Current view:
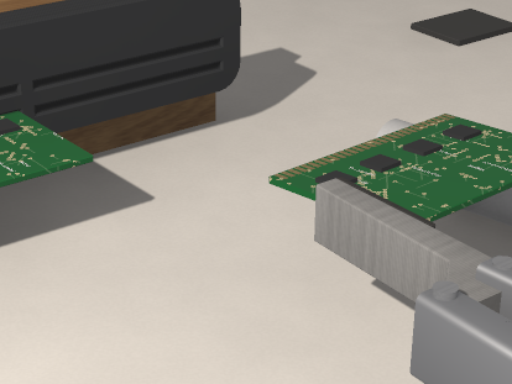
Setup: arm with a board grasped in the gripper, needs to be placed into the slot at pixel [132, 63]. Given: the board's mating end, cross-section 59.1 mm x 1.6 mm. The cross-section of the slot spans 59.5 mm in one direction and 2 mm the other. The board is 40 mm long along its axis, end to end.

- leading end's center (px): x=361, y=146
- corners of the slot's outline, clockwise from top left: x=36, y=81, x=219, y=39, x=219, y=46, x=36, y=88
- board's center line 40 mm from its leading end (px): x=495, y=190
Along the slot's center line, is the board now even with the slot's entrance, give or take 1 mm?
no
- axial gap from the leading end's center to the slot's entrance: 76.8 mm
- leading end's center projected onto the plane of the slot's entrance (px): x=171, y=56
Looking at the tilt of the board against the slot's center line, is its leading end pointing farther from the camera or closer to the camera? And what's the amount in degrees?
closer, 1°
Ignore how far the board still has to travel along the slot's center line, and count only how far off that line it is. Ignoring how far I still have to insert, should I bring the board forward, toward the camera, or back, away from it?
I should bring it forward.
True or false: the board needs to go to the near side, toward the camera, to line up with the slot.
True
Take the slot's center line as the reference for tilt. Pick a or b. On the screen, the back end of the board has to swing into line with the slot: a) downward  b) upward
a
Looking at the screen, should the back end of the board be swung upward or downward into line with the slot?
downward
